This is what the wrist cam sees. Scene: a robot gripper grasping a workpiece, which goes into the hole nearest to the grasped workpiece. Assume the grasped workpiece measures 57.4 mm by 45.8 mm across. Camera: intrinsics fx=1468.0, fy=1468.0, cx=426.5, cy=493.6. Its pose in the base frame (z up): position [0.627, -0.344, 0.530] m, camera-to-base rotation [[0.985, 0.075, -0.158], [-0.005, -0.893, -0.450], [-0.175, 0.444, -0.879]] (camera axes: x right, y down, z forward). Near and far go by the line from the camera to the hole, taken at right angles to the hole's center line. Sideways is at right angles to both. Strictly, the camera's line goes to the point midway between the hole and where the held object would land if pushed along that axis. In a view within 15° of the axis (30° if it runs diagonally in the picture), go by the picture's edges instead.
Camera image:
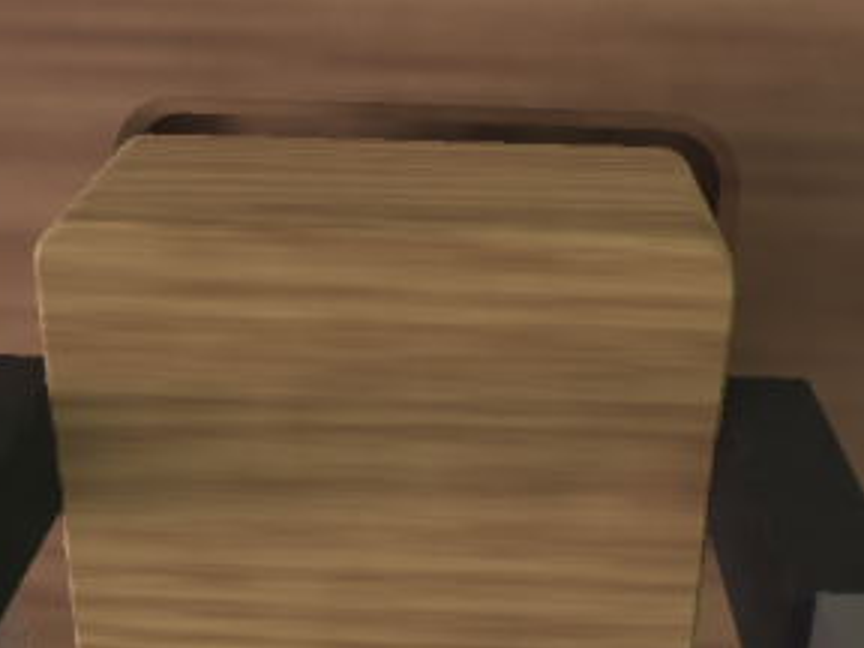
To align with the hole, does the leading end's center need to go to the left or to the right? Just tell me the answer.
right

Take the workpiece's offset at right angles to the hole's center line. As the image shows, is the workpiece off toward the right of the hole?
No

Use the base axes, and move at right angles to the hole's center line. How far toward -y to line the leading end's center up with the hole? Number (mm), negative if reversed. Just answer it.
+1.3

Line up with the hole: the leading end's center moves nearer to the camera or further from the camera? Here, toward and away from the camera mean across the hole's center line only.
further

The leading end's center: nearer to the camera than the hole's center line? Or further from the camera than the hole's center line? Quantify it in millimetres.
0.7 mm nearer

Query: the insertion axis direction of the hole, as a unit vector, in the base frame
[0.00, 0.00, -1.00]

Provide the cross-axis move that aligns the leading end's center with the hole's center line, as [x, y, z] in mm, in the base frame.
[1.1, -1.3, 0.0]

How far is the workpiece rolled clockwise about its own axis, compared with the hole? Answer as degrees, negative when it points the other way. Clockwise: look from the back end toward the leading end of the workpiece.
+1

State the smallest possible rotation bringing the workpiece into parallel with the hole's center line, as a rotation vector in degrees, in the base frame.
[0, -8, 0]

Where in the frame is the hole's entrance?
(418, 353)

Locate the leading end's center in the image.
(400, 356)

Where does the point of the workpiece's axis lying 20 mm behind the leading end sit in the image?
(389, 436)

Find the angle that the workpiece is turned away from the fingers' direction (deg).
0

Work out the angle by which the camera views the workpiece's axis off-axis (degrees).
22

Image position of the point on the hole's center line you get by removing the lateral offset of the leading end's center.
(411, 368)

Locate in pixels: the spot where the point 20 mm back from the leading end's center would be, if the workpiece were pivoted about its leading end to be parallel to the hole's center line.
(359, 433)

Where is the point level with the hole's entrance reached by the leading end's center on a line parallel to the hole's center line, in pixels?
(408, 342)
